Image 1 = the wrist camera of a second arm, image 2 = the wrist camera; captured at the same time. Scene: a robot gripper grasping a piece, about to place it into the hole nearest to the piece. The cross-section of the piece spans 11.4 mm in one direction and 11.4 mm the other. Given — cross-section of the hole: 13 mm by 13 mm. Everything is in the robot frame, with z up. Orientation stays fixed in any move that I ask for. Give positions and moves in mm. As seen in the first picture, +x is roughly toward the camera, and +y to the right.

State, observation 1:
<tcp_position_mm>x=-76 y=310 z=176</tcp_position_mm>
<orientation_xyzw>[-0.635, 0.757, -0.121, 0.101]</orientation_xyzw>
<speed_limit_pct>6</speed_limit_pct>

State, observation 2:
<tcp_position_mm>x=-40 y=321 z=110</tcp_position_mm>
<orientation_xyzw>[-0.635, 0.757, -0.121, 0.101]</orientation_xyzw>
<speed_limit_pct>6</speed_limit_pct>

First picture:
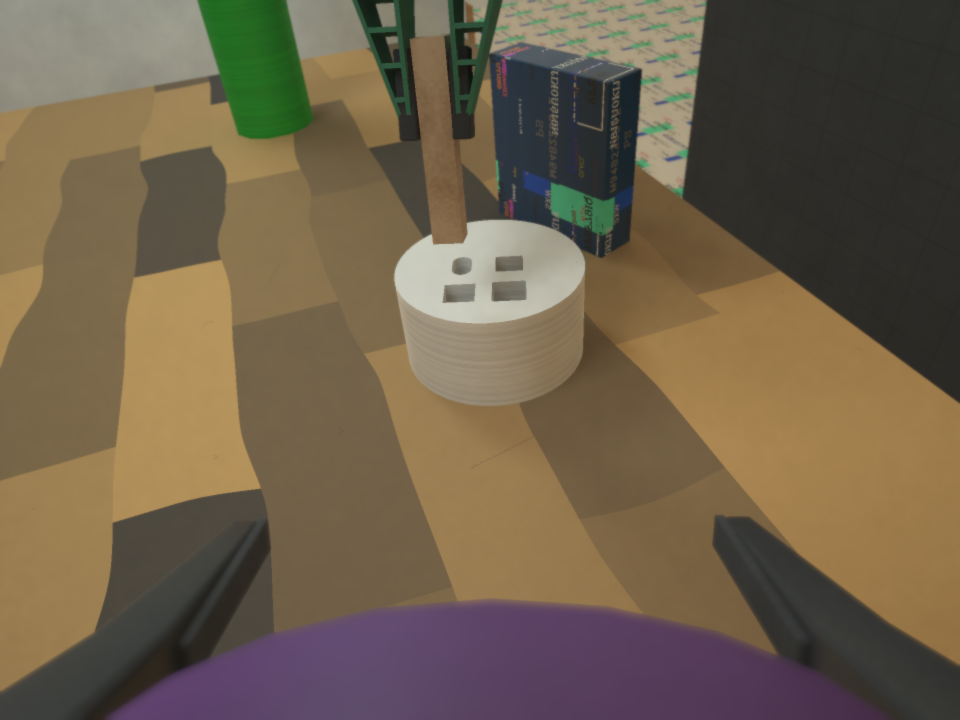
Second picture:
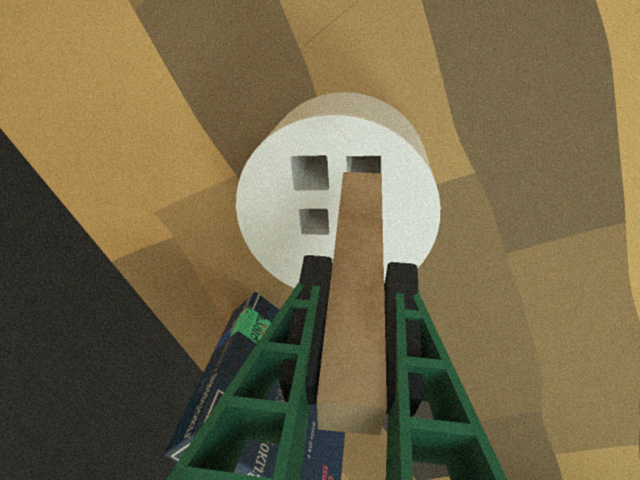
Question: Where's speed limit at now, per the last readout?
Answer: 6%

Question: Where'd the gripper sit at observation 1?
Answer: x=-76 y=310 z=176

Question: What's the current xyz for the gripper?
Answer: x=-40 y=321 z=110

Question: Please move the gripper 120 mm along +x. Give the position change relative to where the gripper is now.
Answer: x=120 y=0 z=0
